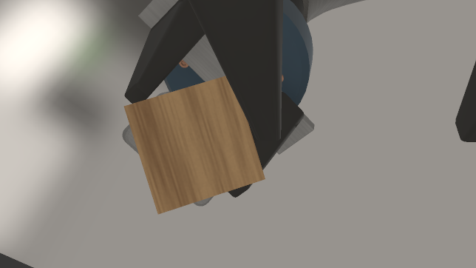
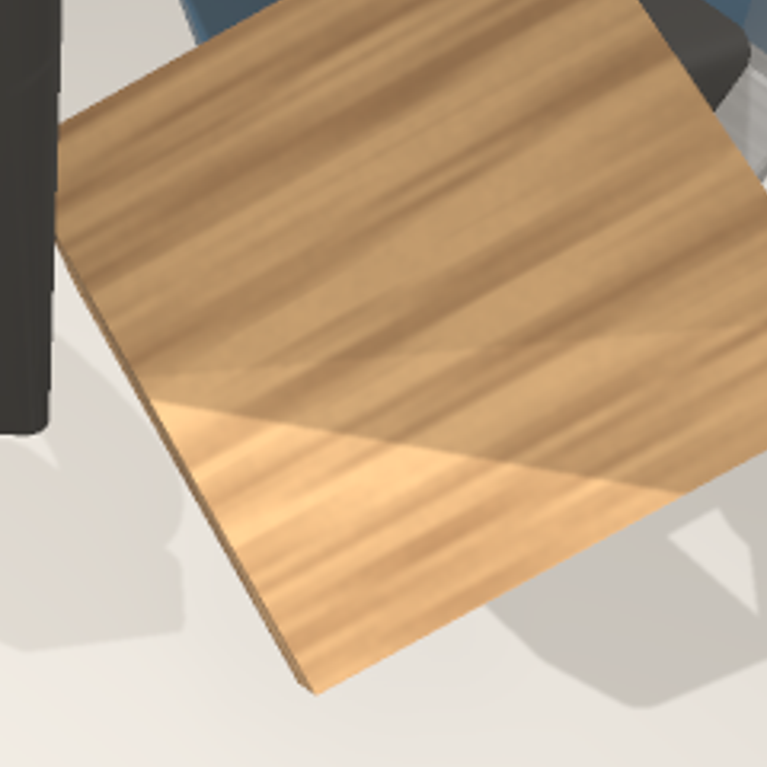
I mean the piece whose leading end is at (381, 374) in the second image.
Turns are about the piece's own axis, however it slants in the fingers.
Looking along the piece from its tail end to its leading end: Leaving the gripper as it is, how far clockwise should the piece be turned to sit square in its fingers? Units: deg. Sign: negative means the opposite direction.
29
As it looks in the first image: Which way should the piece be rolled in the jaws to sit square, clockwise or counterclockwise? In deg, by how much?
Counterclockwise, 29 degrees
